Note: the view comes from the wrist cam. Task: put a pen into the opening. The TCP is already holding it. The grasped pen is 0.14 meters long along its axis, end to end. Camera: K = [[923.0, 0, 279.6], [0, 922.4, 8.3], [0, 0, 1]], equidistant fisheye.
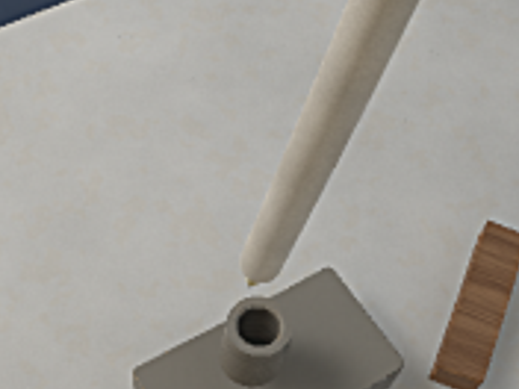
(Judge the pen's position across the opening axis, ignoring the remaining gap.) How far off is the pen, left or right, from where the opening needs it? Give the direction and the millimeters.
5.0 mm left
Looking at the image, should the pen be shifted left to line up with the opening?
No
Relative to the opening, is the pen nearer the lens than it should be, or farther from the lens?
Nearer
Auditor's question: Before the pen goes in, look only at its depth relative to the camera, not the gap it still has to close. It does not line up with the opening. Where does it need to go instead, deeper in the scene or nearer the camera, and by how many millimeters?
Deeper in the scene, 1.7 mm
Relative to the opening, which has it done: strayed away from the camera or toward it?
toward
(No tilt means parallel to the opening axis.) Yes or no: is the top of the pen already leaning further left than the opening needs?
no
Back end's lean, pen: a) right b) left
a
